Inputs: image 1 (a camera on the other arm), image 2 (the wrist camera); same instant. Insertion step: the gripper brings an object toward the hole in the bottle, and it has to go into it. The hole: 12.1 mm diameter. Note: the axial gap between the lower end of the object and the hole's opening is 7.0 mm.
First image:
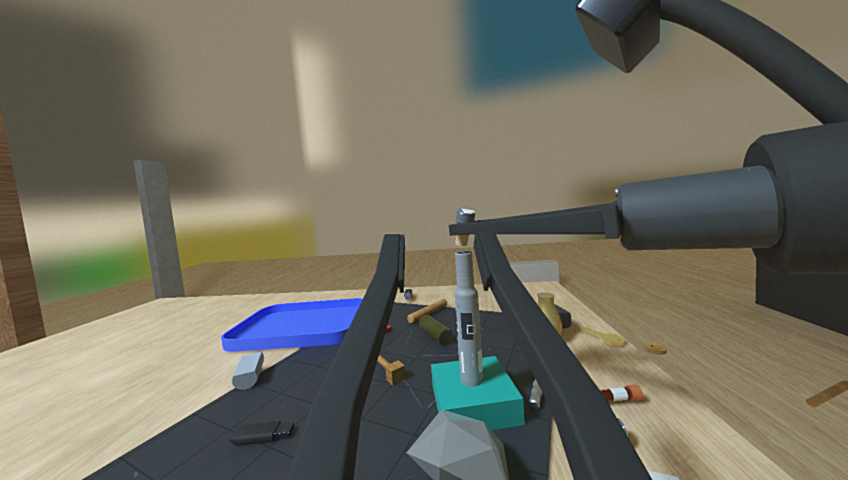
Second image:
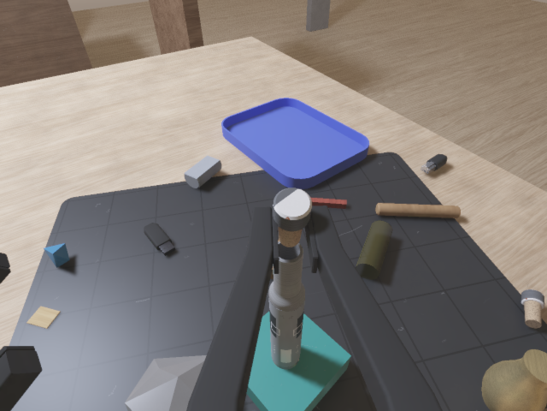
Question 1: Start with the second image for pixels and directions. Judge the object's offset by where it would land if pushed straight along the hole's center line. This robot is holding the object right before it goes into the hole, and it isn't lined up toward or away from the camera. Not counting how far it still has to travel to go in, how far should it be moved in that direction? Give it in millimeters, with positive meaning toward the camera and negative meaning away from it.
+2.2 mm
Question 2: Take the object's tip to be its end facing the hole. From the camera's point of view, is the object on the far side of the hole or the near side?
The far side
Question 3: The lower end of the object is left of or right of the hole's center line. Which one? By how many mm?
Right, 0.6 mm
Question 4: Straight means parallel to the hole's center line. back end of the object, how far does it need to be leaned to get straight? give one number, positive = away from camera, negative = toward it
+13.4°
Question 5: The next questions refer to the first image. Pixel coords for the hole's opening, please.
(463, 252)
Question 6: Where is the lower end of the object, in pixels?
(461, 244)
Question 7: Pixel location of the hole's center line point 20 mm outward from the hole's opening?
(462, 229)
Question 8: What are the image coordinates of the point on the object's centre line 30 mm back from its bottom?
(466, 211)
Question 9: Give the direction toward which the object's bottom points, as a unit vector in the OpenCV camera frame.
[-0.12, 0.97, 0.21]
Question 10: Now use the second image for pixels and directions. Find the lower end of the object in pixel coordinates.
(289, 237)
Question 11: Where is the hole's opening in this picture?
(287, 250)
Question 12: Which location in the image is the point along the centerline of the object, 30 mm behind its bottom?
(292, 202)
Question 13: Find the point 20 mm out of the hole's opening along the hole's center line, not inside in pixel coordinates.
(288, 221)
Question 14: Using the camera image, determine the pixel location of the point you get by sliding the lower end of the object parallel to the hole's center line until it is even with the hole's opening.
(289, 246)
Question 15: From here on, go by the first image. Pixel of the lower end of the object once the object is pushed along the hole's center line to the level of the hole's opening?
(461, 252)
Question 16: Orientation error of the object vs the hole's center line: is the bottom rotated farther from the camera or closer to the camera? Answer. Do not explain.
Farther
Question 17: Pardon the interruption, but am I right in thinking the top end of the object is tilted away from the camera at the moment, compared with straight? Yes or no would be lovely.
No
